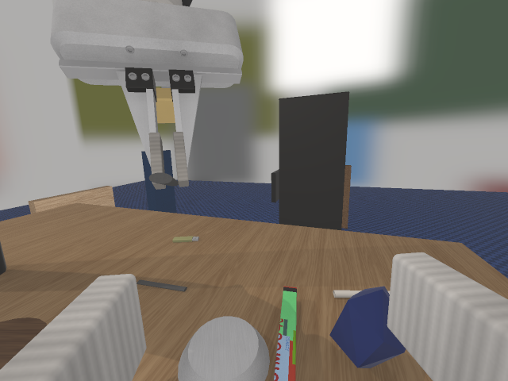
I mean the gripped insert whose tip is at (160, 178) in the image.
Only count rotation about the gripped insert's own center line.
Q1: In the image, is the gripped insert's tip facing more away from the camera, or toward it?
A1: Toward
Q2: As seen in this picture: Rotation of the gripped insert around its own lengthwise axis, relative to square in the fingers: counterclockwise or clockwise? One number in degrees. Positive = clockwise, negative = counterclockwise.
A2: +8
